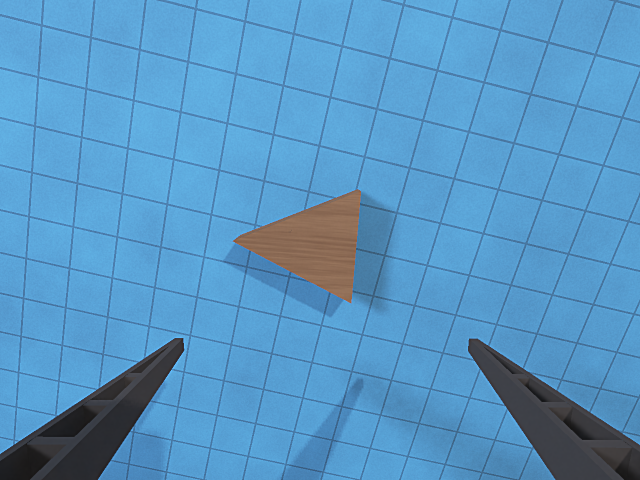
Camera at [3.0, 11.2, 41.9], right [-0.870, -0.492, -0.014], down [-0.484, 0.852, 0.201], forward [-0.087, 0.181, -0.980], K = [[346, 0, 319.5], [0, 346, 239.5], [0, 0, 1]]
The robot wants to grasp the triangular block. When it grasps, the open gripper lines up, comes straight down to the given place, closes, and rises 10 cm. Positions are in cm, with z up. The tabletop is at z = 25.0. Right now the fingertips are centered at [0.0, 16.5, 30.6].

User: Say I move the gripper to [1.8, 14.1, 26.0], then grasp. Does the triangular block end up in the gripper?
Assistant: Yes.
